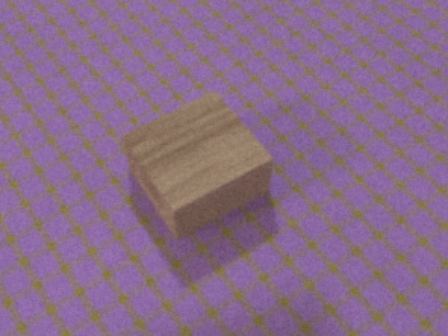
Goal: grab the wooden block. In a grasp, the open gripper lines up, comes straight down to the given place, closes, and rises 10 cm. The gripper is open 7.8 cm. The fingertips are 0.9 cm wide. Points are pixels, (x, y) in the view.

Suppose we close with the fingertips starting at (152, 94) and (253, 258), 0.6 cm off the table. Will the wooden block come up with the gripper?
Yes.
